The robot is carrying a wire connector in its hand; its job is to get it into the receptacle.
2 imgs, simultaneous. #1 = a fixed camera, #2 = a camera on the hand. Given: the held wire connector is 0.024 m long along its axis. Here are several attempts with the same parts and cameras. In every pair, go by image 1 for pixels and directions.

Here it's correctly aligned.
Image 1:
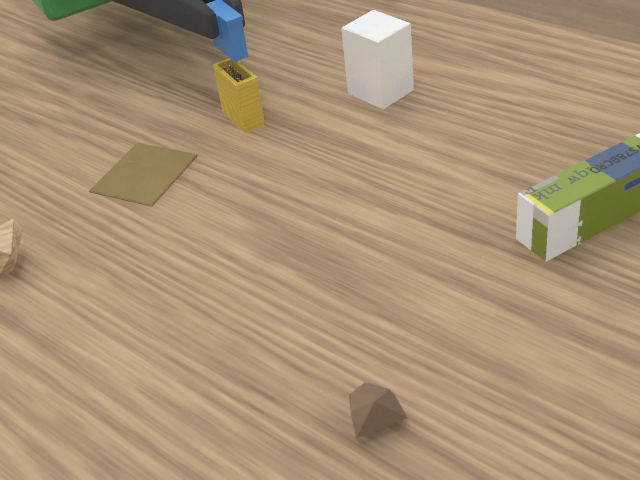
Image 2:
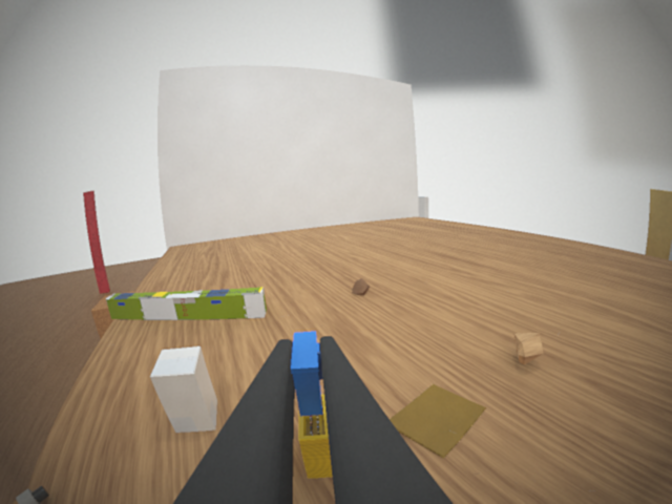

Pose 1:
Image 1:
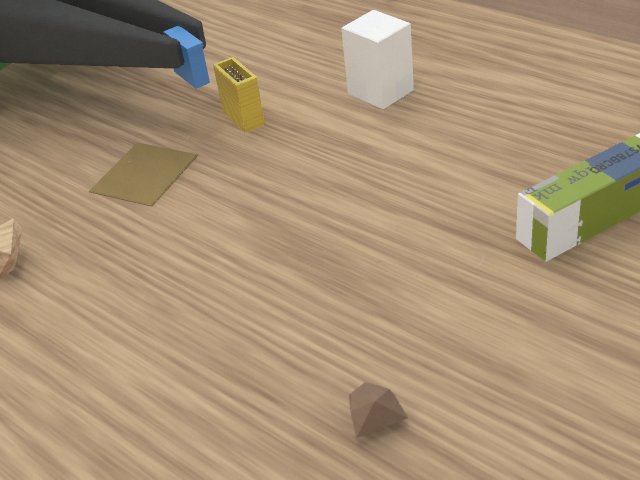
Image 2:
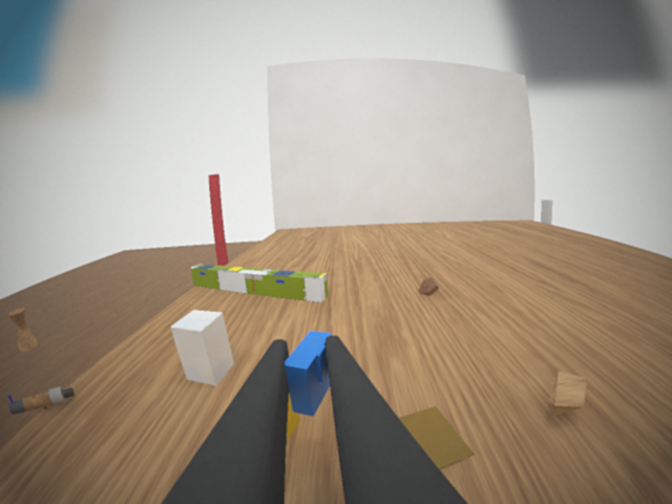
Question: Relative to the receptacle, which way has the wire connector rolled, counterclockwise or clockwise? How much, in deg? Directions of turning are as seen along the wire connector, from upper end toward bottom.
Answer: Counterclockwise, 3.5°
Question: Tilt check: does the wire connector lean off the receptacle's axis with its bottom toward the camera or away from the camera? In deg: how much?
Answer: 0.0°
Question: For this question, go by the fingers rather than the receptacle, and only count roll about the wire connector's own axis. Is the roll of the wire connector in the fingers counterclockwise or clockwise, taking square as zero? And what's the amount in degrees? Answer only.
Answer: Clockwise, 22.4°
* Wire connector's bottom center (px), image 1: (191, 77)

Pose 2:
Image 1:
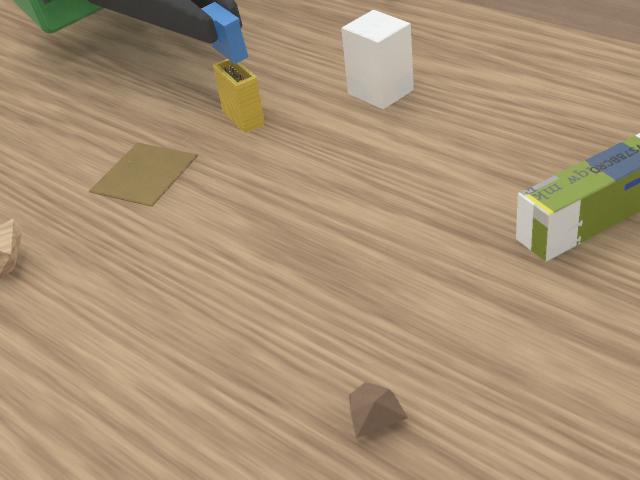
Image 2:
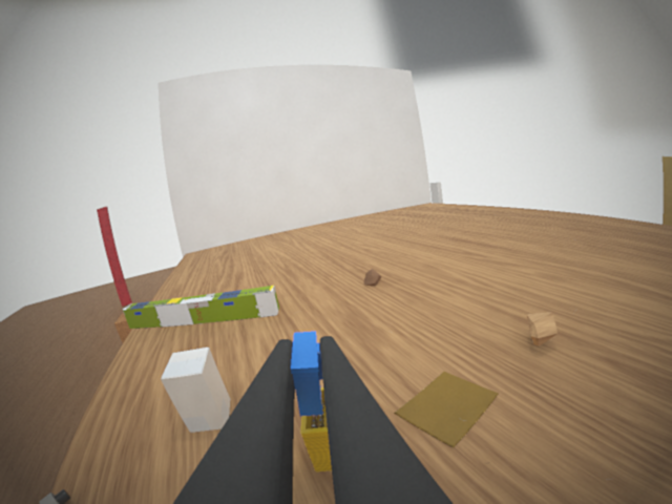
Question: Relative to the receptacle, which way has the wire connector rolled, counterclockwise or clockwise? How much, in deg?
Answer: Counterclockwise, 2.7°
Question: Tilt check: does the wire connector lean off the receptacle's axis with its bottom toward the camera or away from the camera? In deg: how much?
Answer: Away, 2.7°
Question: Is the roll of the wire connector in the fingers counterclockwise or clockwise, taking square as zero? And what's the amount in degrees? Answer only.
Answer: 0.0°
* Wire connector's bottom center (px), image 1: (230, 52)
